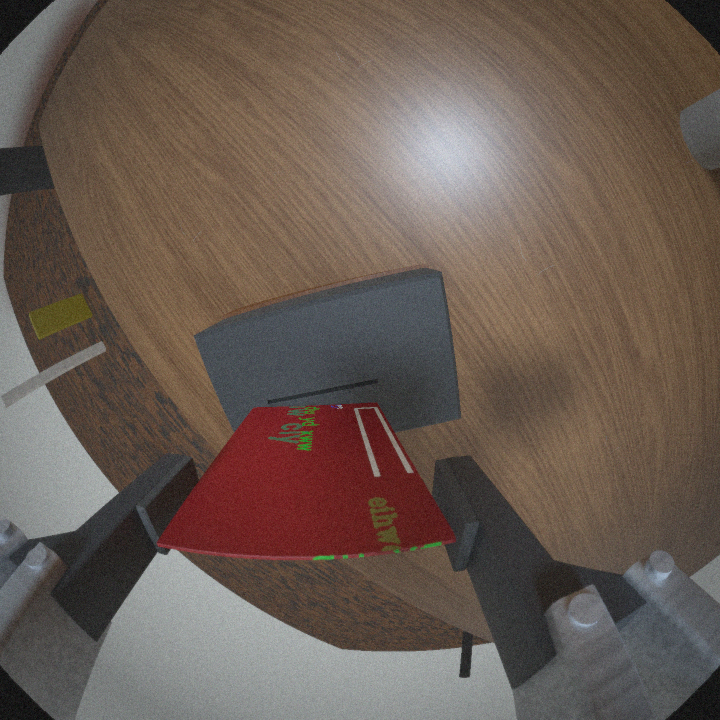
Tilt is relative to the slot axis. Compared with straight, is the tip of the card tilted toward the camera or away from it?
The tip is tilted 14° away from the camera.
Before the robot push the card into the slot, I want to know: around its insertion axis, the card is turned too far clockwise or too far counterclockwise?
Too far clockwise
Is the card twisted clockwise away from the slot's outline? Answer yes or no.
Yes
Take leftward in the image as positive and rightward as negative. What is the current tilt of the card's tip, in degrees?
3°
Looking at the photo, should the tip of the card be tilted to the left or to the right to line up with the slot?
To the right.
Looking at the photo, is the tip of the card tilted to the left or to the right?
To the left.
